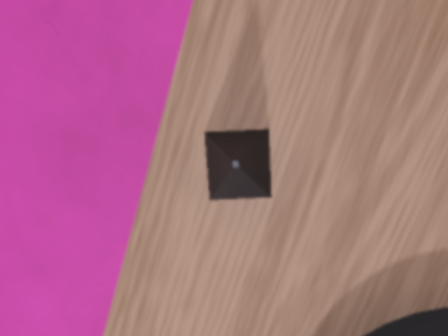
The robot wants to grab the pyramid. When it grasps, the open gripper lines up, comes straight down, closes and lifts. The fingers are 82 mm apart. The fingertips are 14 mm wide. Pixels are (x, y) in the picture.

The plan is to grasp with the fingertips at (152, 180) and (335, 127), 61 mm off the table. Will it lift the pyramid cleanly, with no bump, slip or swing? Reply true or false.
false
